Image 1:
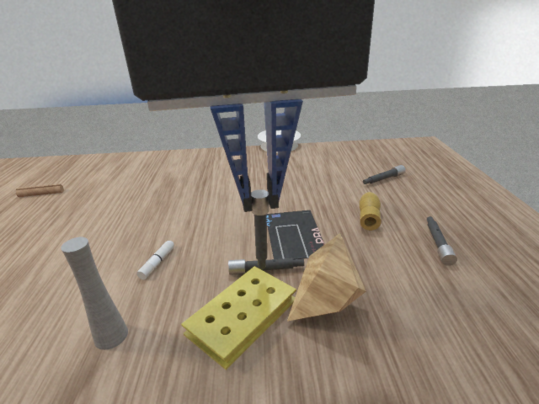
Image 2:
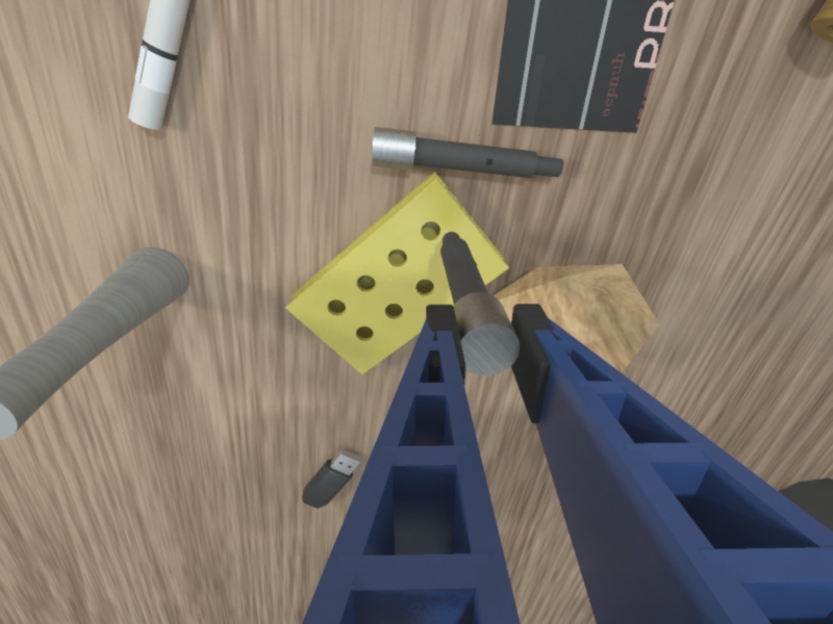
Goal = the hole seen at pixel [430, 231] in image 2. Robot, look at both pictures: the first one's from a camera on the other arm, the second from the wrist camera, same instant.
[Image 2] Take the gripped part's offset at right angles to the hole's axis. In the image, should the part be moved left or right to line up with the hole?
Left
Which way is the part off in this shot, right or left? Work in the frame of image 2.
It's off to the right.
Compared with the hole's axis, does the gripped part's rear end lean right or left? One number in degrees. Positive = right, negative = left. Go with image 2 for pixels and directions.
1
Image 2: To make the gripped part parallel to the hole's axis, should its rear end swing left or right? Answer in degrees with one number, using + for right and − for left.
-1
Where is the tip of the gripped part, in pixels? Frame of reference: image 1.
(261, 266)
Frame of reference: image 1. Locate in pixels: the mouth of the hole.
(255, 281)
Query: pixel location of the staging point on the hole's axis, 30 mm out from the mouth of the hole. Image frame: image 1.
(253, 253)
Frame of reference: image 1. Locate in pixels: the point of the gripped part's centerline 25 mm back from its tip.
(261, 242)
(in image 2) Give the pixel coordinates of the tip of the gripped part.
(451, 240)
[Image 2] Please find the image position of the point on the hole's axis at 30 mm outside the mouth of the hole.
(435, 261)
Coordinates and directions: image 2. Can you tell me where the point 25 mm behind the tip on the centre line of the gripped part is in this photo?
(460, 268)
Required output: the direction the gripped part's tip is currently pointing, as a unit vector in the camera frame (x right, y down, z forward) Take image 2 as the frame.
[-0.04, -0.49, 0.87]
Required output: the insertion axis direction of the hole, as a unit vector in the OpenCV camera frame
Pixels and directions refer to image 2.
[-0.02, -0.49, 0.87]
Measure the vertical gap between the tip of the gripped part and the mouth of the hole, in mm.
14
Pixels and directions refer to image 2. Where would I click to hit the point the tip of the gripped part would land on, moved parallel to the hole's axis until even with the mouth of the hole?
(447, 228)
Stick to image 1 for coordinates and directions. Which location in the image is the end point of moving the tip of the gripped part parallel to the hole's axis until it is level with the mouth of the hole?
(262, 279)
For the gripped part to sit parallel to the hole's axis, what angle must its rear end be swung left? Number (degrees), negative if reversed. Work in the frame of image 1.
1
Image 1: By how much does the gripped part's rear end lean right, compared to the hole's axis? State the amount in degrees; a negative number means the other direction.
1
